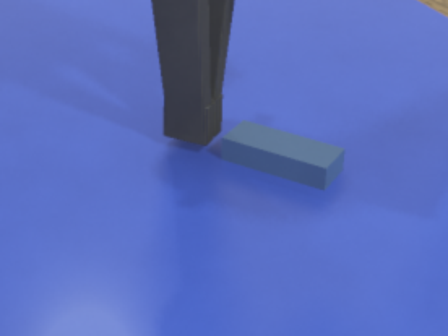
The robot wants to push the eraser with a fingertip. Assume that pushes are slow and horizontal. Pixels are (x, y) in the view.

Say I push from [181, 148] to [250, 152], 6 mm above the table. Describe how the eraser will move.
It slides along with almost no turn.
